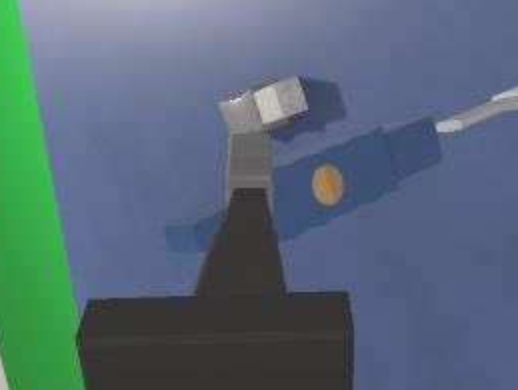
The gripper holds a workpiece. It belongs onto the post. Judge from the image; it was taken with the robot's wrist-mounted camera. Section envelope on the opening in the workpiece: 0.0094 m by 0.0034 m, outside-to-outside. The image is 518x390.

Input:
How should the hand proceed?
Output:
It's lined up and straight, so slide it straight on.

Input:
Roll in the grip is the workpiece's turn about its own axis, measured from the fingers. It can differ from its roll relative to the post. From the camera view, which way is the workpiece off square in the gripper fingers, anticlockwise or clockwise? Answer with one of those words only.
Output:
anticlockwise

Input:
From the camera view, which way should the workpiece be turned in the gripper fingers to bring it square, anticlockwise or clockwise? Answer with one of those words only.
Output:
clockwise

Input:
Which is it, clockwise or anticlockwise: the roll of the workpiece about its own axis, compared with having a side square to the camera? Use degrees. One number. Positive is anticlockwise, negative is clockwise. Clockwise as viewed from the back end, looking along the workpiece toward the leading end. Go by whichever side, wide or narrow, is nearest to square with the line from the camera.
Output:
-10

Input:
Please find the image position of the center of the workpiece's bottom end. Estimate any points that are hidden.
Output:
[412, 142]

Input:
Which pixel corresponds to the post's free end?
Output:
[448, 126]

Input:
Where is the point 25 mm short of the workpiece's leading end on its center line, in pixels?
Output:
[340, 172]

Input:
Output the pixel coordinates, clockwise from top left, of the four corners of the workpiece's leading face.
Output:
[381, 124], [432, 115], [445, 161], [393, 168]

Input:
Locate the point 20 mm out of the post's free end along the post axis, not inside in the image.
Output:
[396, 147]

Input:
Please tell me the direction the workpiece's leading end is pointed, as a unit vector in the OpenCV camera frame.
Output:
[0.77, -0.33, 0.54]

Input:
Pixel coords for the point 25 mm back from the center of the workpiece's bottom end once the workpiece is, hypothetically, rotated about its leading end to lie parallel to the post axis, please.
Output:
[340, 172]

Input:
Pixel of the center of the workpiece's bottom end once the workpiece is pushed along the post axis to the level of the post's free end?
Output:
[449, 127]
